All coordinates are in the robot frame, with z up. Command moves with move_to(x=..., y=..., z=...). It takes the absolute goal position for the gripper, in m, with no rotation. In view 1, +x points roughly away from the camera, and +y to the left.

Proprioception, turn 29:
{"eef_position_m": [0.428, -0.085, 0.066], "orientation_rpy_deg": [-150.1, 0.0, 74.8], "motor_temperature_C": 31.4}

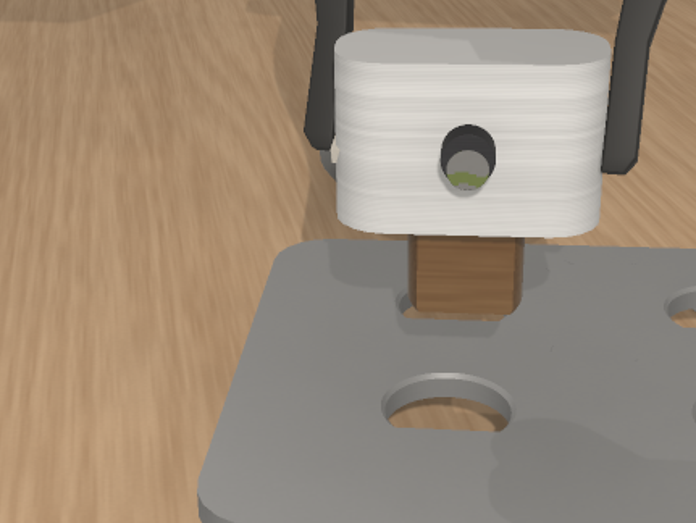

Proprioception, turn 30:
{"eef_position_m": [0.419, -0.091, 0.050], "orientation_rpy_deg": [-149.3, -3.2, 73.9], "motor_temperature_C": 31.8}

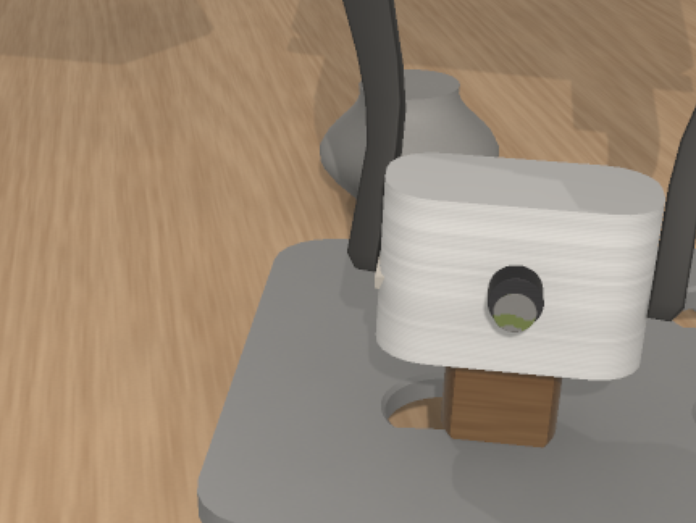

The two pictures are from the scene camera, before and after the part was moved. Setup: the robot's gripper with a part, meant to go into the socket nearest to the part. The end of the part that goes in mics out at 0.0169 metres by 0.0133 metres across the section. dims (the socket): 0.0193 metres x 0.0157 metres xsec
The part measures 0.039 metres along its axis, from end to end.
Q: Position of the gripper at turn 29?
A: [0.428, -0.085, 0.066]
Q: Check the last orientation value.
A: [-149.3, -3.2, 73.9]
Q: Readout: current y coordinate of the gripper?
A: -0.091 m
